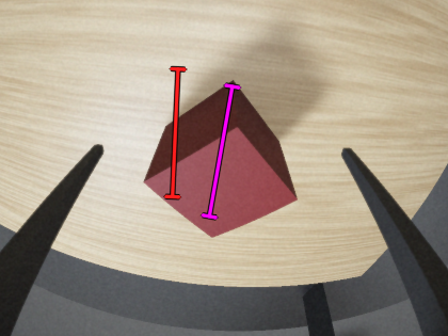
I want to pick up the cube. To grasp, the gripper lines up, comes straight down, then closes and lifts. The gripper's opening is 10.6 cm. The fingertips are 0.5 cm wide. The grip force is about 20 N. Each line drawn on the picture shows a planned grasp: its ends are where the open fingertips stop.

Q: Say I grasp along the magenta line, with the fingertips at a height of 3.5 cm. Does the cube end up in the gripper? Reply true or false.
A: true
